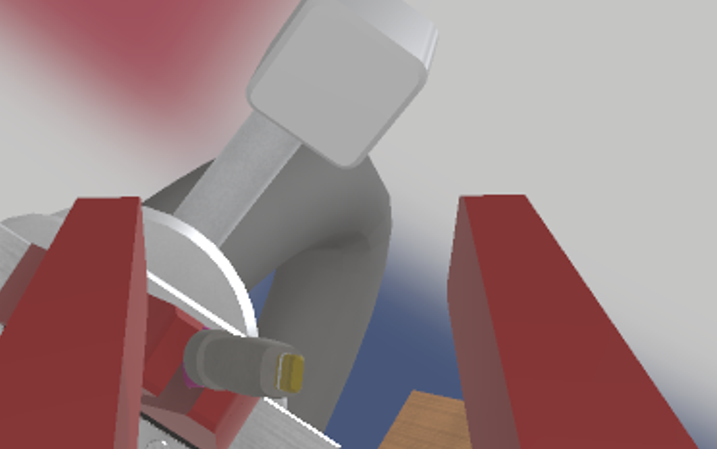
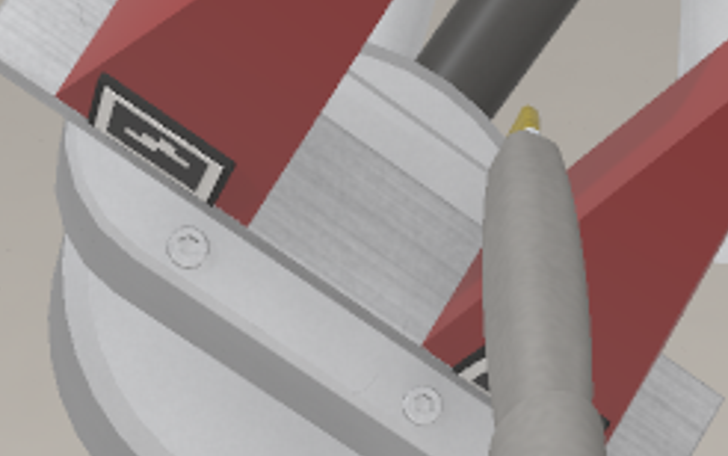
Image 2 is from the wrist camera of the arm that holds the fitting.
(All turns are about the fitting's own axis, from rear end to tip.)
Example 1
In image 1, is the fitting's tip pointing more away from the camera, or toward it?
toward
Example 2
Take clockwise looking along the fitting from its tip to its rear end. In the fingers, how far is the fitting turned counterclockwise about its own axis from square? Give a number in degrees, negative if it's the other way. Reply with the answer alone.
26.7
